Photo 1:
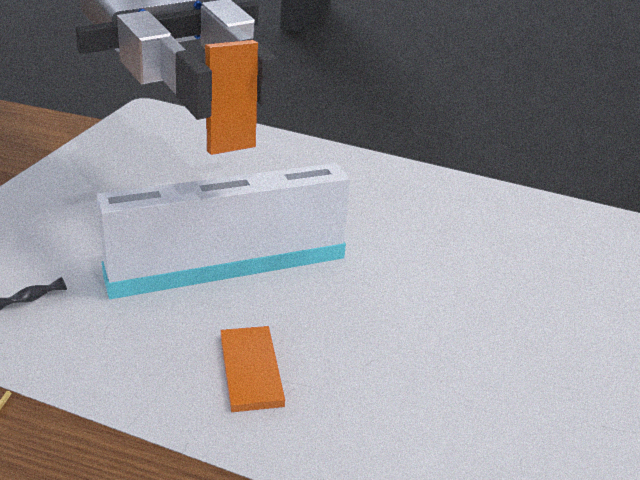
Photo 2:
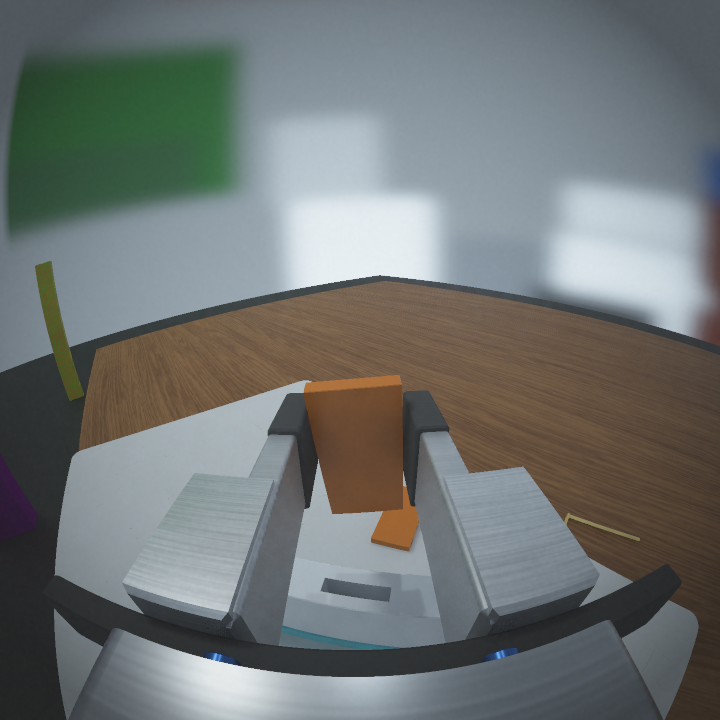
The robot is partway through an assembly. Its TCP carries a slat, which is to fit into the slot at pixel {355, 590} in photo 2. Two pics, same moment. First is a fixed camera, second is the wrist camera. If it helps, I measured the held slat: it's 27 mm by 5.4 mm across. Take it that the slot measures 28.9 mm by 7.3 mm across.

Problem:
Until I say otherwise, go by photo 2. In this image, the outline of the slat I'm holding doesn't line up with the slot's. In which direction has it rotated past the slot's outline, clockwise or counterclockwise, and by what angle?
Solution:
Counterclockwise, 12°.
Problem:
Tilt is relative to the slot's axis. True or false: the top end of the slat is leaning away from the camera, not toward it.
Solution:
False
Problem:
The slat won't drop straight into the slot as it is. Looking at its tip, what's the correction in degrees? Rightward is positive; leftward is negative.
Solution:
-3°
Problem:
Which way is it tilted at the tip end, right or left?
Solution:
right
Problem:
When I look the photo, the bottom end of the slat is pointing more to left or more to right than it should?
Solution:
right
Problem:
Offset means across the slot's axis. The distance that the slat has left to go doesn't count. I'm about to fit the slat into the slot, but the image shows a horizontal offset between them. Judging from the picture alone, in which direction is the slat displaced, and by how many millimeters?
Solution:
Right, 6.8 mm.
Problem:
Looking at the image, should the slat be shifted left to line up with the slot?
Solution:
Yes
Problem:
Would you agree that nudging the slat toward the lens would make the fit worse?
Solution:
No
